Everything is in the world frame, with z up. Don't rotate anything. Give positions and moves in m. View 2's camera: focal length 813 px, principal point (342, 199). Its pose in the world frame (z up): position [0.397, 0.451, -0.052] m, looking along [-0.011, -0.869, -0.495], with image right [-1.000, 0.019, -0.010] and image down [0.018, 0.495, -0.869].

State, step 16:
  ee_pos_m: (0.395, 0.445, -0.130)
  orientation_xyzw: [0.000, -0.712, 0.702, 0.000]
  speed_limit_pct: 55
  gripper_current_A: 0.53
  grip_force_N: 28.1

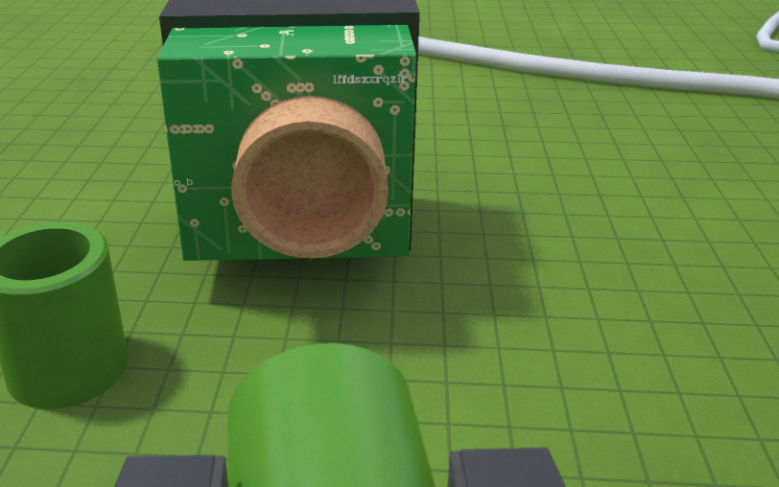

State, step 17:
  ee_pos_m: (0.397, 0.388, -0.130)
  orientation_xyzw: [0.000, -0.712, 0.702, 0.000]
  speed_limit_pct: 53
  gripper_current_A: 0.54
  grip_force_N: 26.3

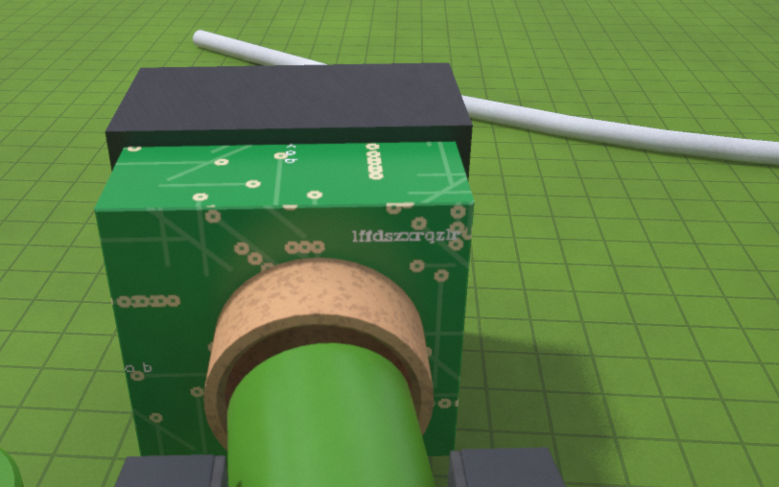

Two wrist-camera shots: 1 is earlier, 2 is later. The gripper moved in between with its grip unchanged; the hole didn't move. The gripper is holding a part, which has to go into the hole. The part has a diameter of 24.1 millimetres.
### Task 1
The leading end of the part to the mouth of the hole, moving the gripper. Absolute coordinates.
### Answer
(0.397, 0.386, -0.130)

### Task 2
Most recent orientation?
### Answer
[0.000, -0.712, 0.702, 0.000]
